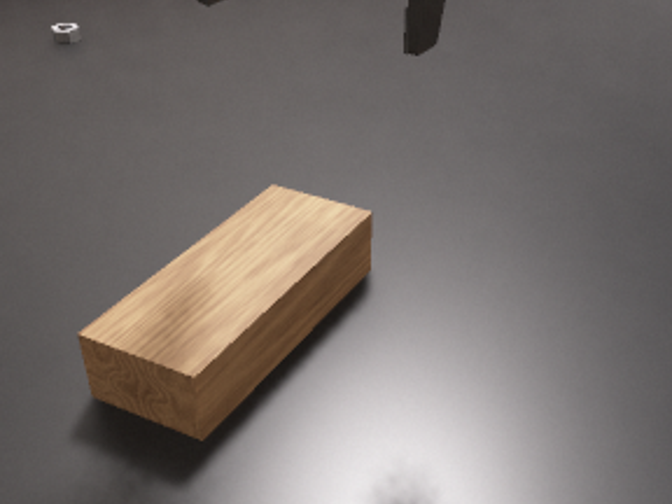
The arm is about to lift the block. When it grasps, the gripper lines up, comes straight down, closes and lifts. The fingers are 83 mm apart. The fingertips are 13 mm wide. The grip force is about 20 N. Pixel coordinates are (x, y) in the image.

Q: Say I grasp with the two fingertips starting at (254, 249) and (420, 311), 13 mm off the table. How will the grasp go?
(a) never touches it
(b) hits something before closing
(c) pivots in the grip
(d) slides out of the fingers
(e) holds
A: b
